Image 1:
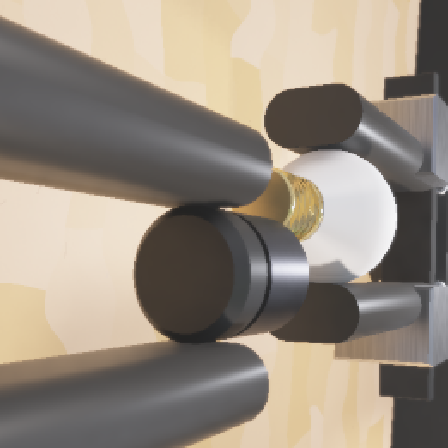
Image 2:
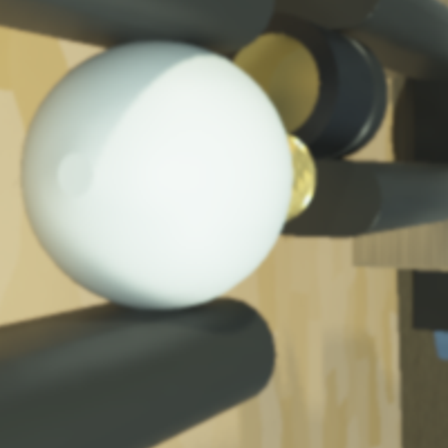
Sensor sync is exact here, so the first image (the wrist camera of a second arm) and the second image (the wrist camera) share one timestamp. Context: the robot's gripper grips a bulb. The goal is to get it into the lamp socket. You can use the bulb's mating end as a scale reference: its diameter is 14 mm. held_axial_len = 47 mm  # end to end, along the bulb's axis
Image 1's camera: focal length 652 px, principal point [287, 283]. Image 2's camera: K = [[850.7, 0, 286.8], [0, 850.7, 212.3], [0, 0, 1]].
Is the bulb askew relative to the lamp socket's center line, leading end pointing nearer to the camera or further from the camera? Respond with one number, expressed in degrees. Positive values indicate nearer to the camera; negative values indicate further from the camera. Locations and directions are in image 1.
-2
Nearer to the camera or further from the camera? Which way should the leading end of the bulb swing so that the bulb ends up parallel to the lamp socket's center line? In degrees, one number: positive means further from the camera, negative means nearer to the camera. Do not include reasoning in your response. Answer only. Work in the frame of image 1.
-2
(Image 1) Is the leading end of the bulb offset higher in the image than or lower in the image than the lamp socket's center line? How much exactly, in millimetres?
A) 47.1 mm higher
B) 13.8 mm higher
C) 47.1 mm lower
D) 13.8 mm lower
B
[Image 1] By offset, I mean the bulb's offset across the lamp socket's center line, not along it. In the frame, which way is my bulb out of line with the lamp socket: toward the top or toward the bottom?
top
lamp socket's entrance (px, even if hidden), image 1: [255, 275]
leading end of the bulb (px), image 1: [260, 202]
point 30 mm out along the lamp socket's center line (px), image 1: [316, 276]
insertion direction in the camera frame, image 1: [-0.43, 0.00, -0.91]
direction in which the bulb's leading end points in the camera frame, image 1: [-0.45, 0.00, -0.89]
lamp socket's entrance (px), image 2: [271, 85]
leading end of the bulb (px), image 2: [274, 177]
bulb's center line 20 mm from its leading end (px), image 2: [209, 176]
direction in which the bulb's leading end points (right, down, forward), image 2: [0.41, -0.03, 0.91]
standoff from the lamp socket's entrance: 0.4 mm
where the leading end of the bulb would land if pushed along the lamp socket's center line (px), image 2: [275, 177]
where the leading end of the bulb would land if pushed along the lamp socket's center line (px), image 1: [259, 201]
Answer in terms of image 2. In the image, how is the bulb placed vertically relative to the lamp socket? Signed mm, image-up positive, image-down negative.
-13.6 mm
